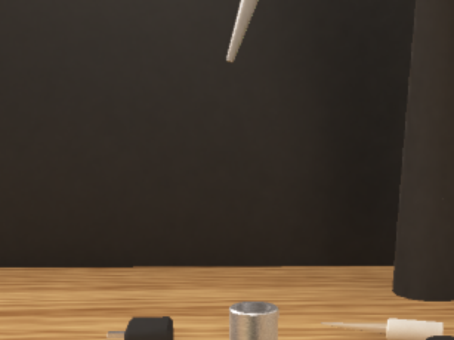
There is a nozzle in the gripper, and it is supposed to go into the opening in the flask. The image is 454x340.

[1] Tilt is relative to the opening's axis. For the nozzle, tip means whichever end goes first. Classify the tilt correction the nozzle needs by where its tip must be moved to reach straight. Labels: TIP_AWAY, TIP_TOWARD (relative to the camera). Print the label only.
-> TIP_AWAY
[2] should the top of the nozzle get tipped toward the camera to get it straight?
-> yes
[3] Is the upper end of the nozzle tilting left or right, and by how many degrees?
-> Right, 19 degrees
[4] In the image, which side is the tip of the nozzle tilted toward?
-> Left
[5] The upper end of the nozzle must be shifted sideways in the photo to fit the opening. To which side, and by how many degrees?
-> Left, 19°
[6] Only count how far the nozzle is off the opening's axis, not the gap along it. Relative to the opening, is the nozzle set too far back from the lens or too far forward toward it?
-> Too far forward toward the lens, 5.1 mm.
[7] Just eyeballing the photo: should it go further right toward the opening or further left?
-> It should go further right.
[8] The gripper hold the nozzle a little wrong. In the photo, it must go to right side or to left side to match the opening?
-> Right side
